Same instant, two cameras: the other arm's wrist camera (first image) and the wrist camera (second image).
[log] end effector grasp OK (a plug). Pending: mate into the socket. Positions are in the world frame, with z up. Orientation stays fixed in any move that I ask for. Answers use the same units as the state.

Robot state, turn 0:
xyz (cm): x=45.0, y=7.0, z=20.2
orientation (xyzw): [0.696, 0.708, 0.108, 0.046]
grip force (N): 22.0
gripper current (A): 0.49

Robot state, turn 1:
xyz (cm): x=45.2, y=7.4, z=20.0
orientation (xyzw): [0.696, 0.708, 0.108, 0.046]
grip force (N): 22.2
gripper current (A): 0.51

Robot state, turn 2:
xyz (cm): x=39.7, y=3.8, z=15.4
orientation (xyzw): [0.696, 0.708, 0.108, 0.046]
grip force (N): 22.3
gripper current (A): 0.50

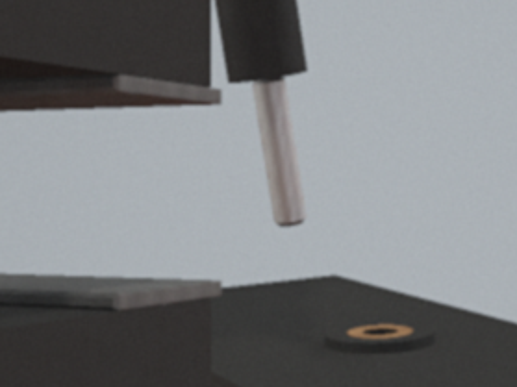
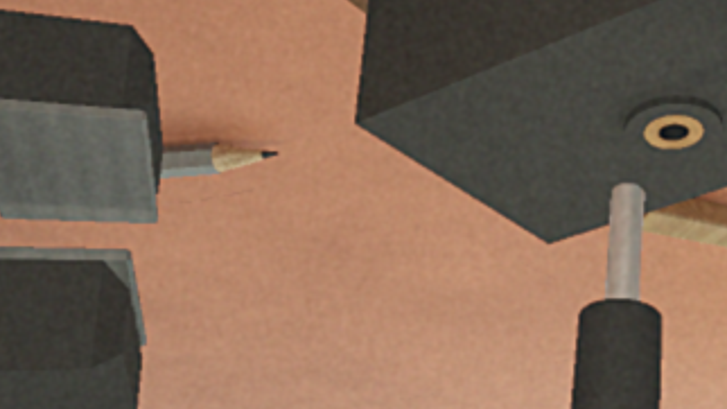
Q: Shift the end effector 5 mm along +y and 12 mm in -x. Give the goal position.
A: x=38.5, y=4.3, z=15.4
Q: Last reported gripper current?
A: 0.50 A
